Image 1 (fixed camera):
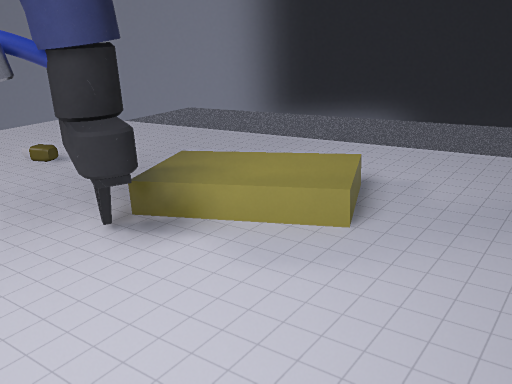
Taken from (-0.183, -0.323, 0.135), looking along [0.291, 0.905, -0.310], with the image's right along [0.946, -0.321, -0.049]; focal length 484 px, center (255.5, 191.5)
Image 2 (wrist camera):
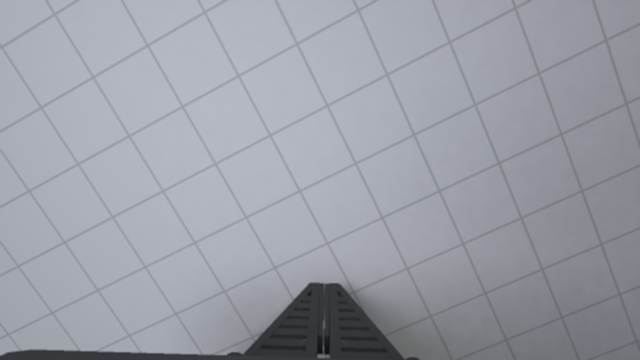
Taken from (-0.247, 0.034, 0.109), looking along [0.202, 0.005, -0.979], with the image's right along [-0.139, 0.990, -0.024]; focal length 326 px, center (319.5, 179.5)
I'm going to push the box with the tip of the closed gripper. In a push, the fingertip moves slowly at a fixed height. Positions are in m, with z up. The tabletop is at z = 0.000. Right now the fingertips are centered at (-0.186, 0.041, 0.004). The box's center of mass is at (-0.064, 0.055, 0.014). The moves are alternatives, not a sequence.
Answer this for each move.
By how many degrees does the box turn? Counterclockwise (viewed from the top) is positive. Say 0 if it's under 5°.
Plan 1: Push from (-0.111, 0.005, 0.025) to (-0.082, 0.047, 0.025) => -10
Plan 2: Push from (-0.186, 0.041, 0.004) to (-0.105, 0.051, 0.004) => -18
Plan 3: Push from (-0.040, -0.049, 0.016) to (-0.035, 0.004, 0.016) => 16
